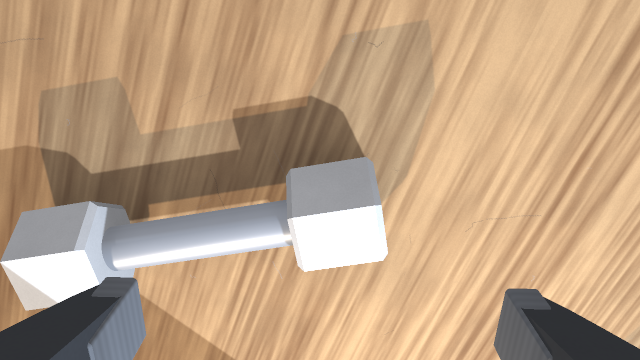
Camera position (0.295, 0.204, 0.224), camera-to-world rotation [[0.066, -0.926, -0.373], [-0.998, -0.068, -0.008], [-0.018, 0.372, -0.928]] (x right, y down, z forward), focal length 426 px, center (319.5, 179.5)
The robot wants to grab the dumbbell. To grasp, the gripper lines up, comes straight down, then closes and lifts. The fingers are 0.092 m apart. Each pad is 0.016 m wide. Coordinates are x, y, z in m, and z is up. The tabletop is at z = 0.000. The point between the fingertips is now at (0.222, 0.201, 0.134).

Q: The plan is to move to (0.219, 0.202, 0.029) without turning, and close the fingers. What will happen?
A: It slips out of the fingers as they lift.
